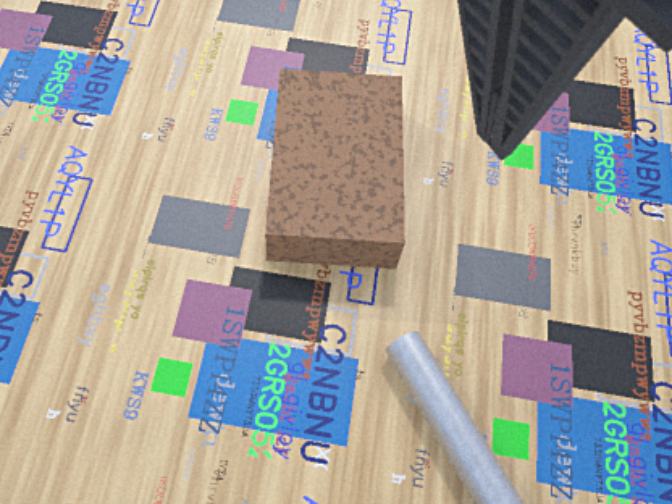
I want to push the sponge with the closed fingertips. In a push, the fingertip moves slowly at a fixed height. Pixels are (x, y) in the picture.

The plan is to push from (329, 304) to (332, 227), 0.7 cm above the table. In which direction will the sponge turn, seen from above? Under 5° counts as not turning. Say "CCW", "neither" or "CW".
neither
